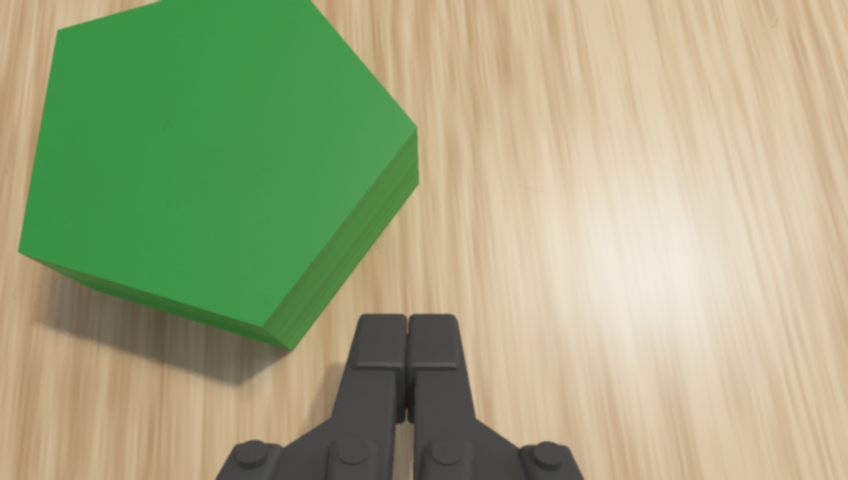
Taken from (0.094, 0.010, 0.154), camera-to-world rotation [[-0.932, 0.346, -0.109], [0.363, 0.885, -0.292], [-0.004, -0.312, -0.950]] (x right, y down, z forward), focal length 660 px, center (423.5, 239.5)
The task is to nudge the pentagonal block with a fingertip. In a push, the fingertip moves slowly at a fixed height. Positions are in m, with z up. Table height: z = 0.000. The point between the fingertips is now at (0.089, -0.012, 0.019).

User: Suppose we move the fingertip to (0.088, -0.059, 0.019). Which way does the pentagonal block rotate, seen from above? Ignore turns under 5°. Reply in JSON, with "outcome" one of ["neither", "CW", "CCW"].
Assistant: {"outcome": "CCW"}
